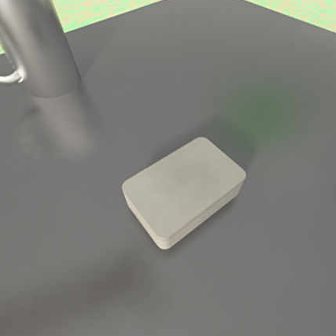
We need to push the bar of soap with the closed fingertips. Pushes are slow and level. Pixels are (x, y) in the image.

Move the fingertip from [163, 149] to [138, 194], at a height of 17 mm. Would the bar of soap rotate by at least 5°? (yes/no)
yes

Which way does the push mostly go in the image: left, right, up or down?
down
